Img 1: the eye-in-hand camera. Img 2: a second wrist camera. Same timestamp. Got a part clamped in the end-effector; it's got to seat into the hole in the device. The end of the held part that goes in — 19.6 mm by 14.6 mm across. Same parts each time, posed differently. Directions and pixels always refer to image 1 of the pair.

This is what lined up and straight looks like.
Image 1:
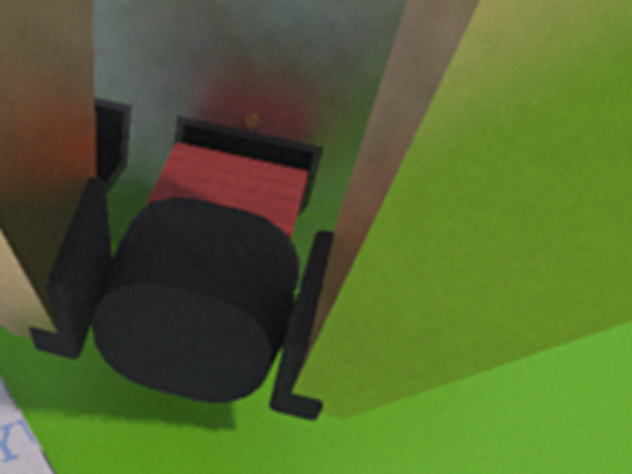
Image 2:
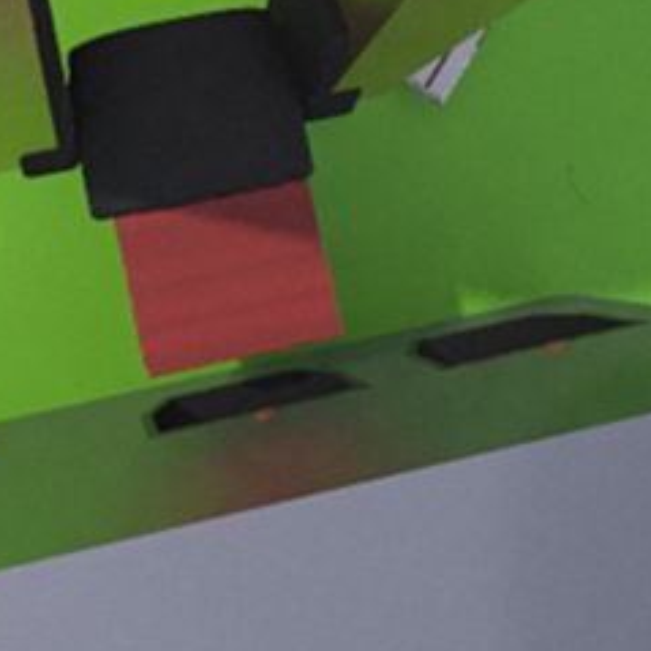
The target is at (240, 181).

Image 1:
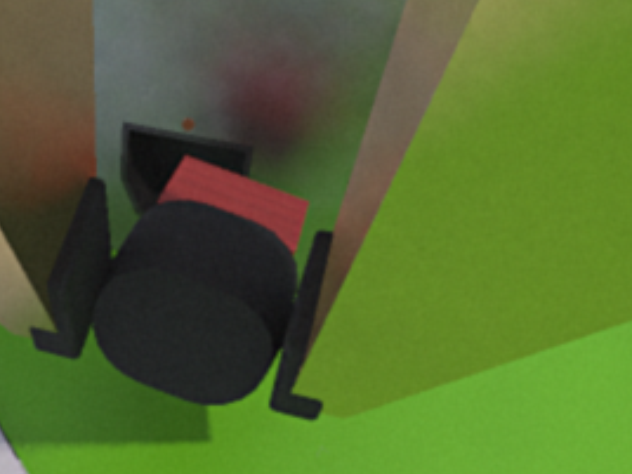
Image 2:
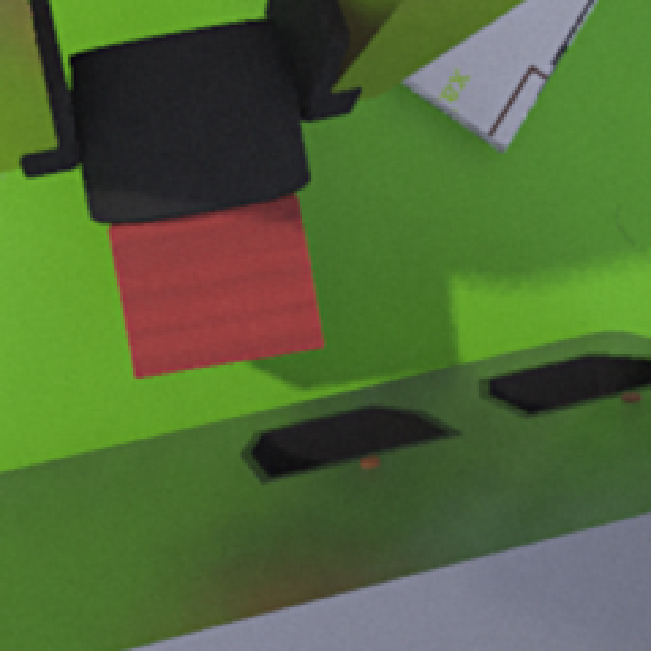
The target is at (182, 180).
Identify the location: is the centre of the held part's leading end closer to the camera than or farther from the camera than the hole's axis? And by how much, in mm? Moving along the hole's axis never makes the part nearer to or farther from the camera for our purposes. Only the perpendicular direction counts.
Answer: 5.5 mm closer

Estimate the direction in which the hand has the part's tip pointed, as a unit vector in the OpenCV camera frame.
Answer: [0.26, -0.58, 0.77]

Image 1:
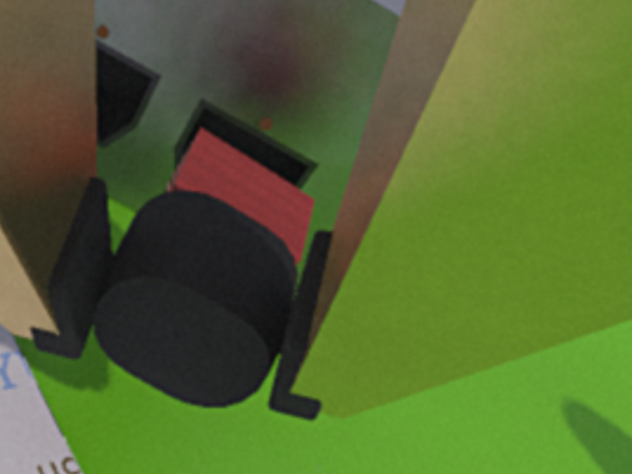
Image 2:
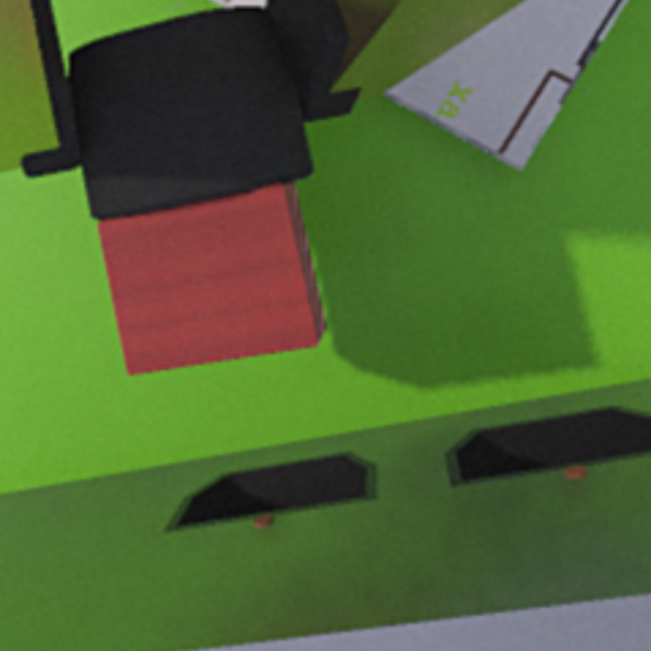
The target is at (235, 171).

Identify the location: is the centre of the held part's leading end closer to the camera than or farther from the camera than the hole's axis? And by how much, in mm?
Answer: 5.6 mm closer

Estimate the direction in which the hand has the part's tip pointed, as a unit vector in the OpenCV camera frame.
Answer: [0.26, -0.68, 0.69]
